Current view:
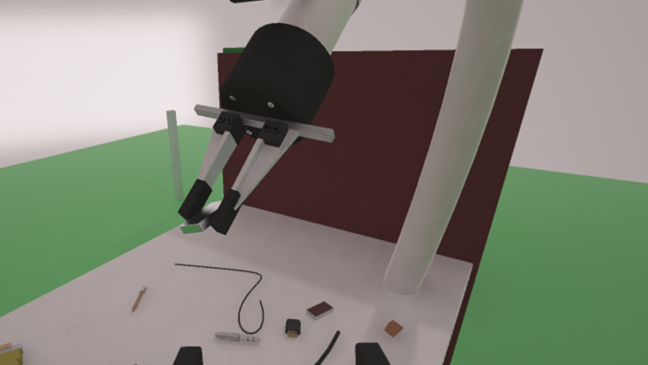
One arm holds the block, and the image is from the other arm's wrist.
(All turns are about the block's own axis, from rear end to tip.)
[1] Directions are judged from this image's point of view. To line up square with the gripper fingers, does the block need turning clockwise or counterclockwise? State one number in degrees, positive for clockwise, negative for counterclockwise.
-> 26

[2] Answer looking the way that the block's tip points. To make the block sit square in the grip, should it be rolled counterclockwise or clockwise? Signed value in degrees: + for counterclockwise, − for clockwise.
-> 26
